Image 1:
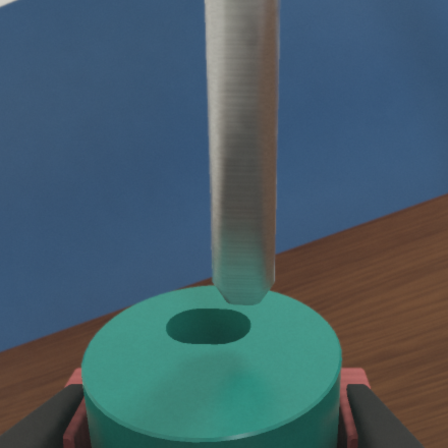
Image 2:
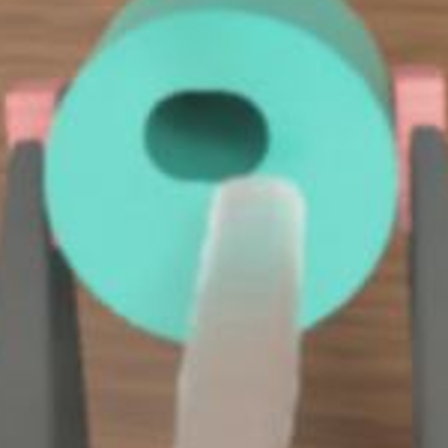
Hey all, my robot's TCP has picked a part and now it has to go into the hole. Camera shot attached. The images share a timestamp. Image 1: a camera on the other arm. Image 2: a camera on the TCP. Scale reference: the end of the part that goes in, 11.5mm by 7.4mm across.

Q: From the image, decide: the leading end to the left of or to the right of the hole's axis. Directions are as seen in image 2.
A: Right
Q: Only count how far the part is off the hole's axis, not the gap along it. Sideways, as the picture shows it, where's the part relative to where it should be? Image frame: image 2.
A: Too far right
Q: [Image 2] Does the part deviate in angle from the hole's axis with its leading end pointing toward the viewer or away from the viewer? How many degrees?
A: Toward, 1°
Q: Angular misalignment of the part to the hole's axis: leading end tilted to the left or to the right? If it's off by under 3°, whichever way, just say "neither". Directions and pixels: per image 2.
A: neither
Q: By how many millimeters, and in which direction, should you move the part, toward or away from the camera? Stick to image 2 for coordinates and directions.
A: 3.3 mm toward the camera
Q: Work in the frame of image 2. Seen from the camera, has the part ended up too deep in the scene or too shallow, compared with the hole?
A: Too deep
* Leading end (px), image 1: [243, 298]
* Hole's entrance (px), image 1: [208, 325]
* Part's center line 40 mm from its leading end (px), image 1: [242, 80]
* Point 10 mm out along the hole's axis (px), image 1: [206, 281]
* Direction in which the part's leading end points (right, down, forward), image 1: [-0.01, 0.93, 0.36]
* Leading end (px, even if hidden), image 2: [259, 194]
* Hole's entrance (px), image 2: [206, 136]
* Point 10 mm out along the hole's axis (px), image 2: [199, 159]
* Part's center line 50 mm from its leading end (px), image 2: [240, 370]
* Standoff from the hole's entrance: 9.0 mm
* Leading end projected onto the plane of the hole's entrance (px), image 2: [262, 172]
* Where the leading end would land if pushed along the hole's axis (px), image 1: [244, 340]
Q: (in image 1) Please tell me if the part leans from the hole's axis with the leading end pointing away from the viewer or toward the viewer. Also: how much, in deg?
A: Away, 1°
